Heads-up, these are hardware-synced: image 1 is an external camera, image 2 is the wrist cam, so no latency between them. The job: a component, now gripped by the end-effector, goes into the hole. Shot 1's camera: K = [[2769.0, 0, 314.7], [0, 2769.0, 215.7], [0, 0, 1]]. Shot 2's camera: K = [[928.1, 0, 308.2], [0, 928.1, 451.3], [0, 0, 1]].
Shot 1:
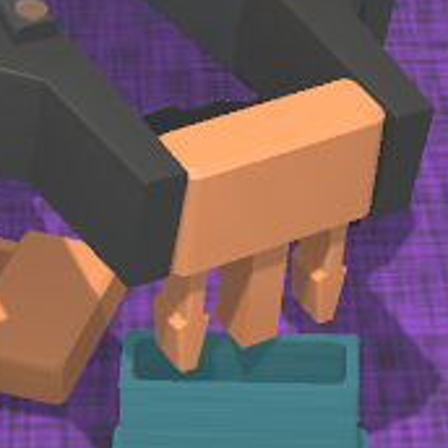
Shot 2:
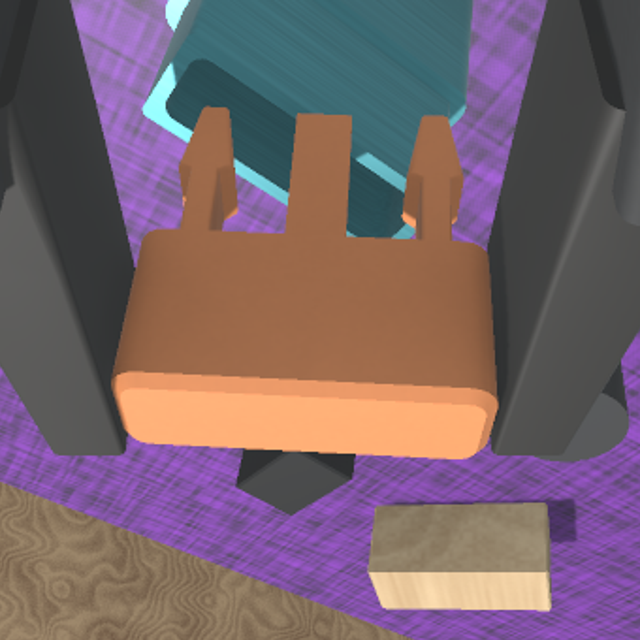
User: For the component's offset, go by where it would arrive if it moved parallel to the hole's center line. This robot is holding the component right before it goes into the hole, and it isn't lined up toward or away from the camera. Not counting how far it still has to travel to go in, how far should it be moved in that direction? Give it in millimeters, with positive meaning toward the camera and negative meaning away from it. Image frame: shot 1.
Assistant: +5.2 mm
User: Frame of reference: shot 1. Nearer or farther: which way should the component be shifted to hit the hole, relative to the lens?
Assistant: Nearer
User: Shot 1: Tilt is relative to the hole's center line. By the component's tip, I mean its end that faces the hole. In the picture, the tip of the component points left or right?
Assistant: left
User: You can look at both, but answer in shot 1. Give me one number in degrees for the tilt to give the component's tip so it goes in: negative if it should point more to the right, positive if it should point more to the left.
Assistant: -5°
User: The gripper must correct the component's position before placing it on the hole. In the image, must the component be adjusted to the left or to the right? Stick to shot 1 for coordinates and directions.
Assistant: To the left
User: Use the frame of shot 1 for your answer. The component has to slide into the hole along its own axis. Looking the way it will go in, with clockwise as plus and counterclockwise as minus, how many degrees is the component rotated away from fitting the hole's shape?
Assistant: -34°
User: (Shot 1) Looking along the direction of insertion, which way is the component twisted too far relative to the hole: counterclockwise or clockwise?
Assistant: counterclockwise
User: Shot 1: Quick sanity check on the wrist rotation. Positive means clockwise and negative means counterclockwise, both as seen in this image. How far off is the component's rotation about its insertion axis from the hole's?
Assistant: -34°
